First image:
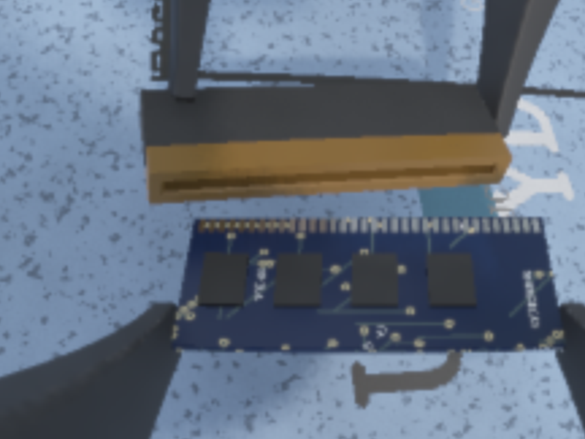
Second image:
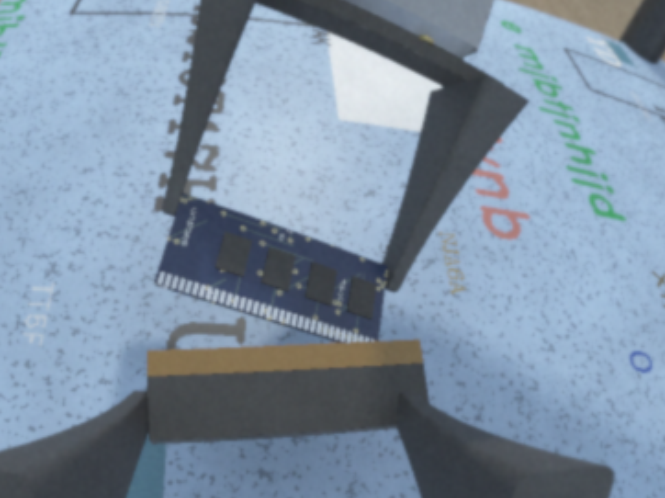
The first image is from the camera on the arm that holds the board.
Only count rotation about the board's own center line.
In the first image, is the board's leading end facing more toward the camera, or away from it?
Away
